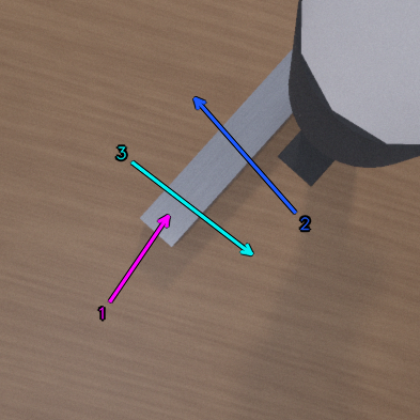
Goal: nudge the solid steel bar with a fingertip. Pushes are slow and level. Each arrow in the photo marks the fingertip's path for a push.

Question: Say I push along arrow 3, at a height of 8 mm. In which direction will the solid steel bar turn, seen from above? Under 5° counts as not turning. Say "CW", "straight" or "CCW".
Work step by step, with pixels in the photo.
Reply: The push goes from [132, 162] to [251, 253].
In the photo, it goes mostly right.
The center of mass is at [239, 142].
The push's line passes below the center of mass.
Pushing right, below the center of mass, turns it counterclockwise.
Answer: CCW
